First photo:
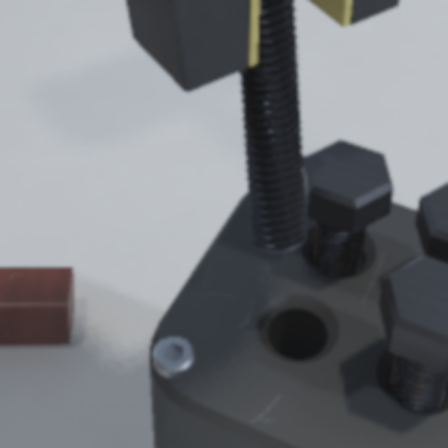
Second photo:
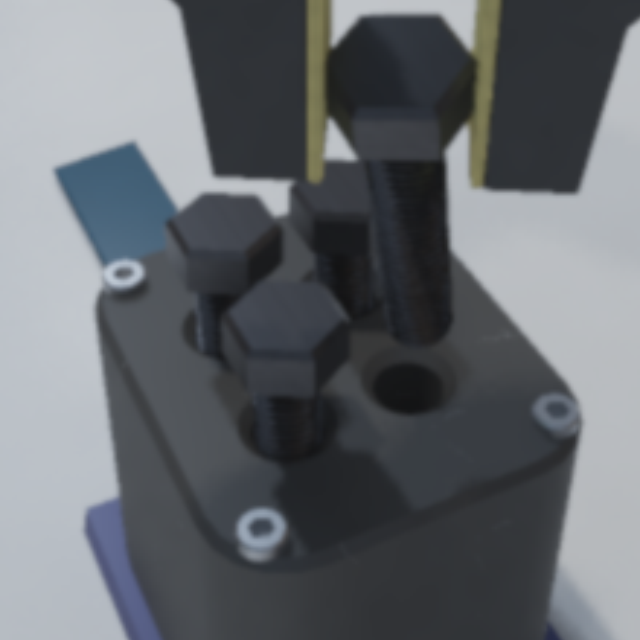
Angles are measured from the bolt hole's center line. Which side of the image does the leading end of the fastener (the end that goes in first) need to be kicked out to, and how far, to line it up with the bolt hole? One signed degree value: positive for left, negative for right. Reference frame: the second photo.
4°
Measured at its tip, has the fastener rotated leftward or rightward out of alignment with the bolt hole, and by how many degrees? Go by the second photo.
Rightward, 4°
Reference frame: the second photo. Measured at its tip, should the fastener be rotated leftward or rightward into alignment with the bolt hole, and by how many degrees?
Leftward, 4°
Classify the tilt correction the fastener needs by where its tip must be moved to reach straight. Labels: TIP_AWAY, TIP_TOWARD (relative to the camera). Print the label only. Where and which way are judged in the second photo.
TIP_TOWARD
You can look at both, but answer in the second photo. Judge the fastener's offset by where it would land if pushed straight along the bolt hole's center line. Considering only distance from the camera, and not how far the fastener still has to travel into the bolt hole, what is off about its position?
It is too close to the camera
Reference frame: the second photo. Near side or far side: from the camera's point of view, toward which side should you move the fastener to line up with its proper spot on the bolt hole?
Far side
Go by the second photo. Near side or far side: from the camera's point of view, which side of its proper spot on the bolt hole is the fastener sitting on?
Near side
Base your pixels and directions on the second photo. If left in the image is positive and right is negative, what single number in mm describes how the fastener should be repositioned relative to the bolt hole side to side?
+1 mm
